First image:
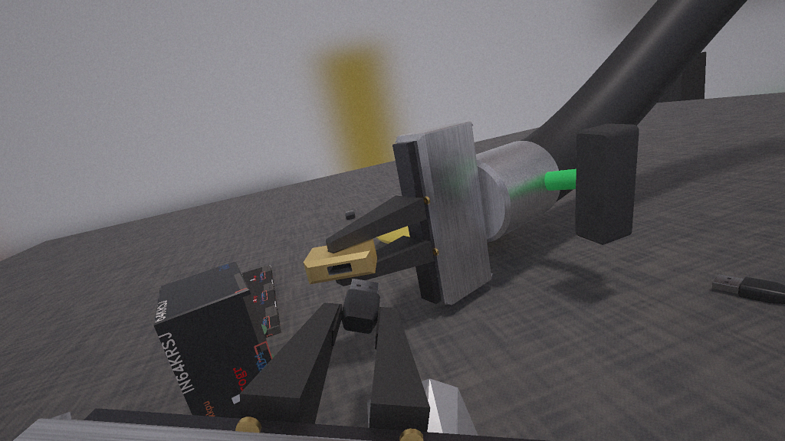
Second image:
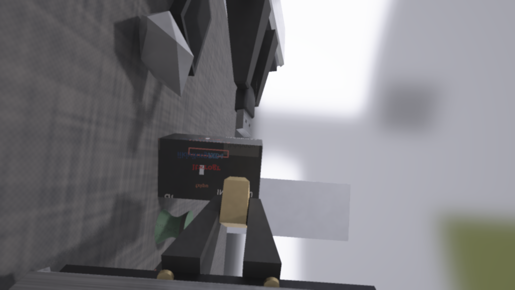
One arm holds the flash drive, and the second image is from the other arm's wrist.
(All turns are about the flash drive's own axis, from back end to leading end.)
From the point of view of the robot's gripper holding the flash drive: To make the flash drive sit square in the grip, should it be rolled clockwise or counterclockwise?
counterclockwise
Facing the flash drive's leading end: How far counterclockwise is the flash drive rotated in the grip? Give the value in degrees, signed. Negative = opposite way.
+6
